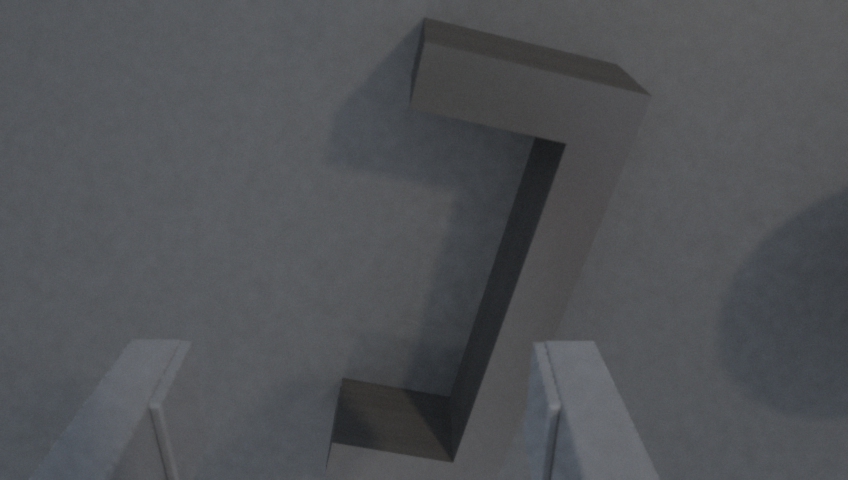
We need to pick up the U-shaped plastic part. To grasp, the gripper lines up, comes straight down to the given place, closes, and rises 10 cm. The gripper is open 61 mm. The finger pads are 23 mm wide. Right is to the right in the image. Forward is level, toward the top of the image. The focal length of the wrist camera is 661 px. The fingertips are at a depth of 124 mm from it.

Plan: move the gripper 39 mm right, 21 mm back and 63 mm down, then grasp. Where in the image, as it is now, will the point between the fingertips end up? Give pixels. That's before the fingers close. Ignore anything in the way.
[521, 299]

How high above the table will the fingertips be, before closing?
13 mm

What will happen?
It's held firmly, and lifts cleanly.
